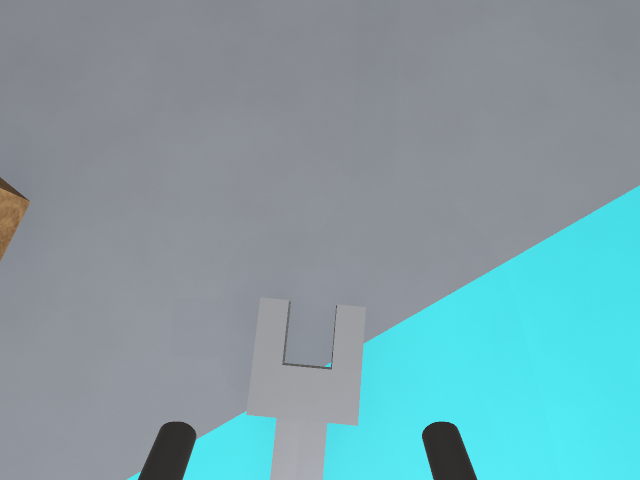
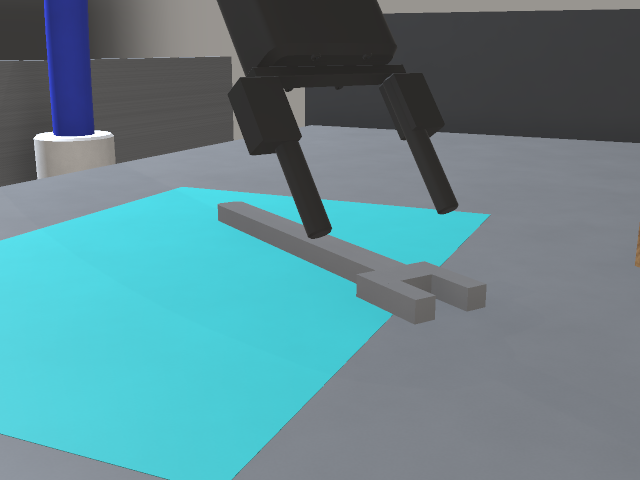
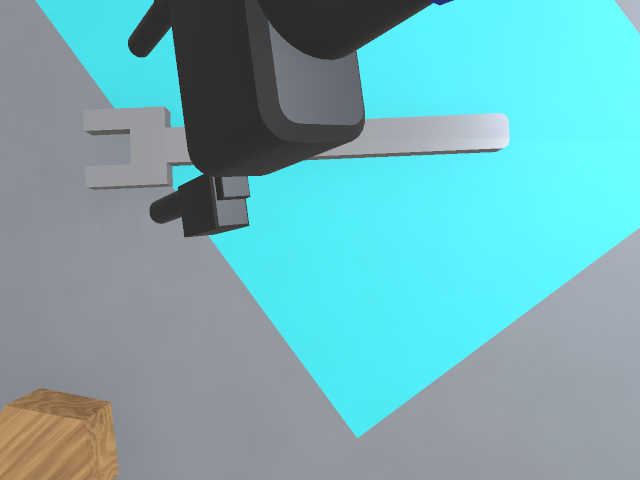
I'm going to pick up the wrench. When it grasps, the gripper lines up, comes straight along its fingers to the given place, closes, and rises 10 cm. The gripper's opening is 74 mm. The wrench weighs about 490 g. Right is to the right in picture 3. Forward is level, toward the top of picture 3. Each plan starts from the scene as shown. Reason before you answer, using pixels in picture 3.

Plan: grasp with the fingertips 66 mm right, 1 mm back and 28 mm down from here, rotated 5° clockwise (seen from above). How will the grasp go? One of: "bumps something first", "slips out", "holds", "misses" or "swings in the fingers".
Open fingertips: (278, 77) and (285, 207)
Their height above the table: 8 mm
Way in: clear.
The fingers overlap it by 8 mm from their tips.
Width at the pads: 19 mm
Once gripped, the pads press on it head-on.
Weight: about 490 g
Center of mass: (278, 142)
The pads can hold that.
Answer: holds

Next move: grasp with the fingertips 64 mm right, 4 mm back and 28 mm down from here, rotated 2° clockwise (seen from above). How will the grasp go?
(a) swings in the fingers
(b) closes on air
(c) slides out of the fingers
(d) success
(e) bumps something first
Open fingertips: (272, 82) and (284, 212)
Their height above the table: 9 mm
Way in: clear.
The fingers overlap it by 7 mm from their tips.
Width at the pads: 20 mm
Once gripped, the pads press on it head-on.
Weight: about 490 g
Center of mass: (278, 142)
The pads can hold that.
Answer: d

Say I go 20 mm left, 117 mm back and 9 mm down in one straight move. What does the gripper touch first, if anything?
Path of the gripper's tip: (149, 129) to (114, 354)
Height above the table: 36 mm to 28 mm
Nothing is in the way.
Answer: Nothing

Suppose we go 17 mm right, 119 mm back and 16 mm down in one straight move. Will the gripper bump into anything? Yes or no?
Path of the gripper's tip: (149, 129) to (188, 356)
Height above the table: 36 mm to 20 mm
Nothing is in the way.
Answer: No

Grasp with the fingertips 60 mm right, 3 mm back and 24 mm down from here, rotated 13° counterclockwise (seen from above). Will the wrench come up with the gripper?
Open fingertips: (247, 81) and (293, 205)
Their height above the table: 12 mm
Way in: clear.
The fingers overlap it by 3 mm from their tips.
They meet a corner or a slope.
That's too steep for friction to hold.
Answer: No.

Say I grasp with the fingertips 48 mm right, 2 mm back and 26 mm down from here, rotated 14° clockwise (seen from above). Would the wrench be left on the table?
Open fingertips: (241, 208) and (256, 78)
Their height above the table: 10 mm
Way in: clear.
The fingers overlap it by 6 mm from their tips.
Width at the pads: 19 mm
Once gripped, the pads press on it about 10° from head-on.
Weight: about 490 g
Center of mass: (278, 142)
The pads can hold that.
Answer: No
